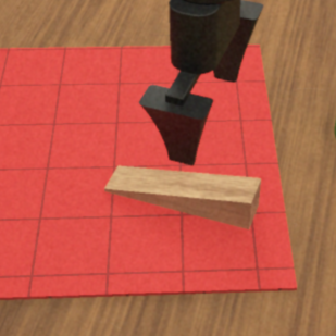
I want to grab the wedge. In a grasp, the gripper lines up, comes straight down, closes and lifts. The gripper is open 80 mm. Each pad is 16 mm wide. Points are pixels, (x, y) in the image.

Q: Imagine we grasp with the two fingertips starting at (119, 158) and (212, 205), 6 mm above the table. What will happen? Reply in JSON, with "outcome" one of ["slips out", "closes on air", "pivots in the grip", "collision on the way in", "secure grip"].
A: {"outcome": "collision on the way in"}
